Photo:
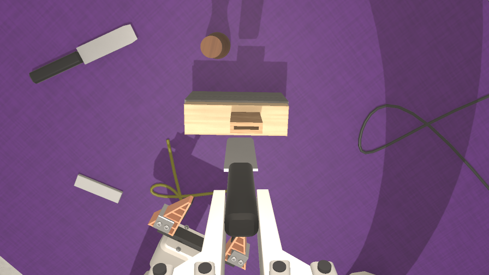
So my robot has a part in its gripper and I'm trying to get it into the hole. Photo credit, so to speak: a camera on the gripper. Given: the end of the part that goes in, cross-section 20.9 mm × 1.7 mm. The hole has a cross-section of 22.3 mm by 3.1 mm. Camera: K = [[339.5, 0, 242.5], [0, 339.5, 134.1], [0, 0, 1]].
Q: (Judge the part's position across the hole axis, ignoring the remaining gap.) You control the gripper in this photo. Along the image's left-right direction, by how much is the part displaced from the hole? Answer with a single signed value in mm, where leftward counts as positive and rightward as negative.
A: +6 mm
